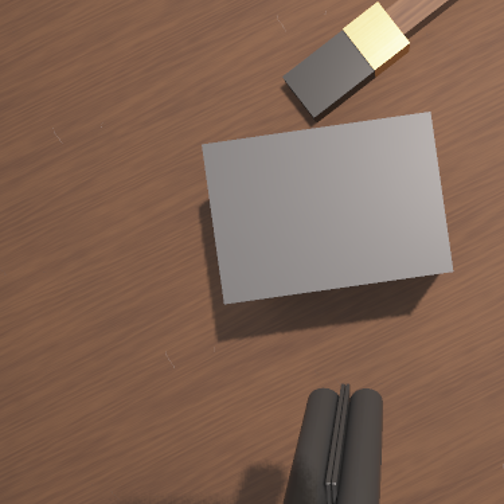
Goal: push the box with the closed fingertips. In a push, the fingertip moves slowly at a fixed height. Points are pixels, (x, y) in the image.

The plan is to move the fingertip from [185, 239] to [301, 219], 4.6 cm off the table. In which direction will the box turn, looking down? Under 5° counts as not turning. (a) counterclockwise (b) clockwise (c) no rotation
c
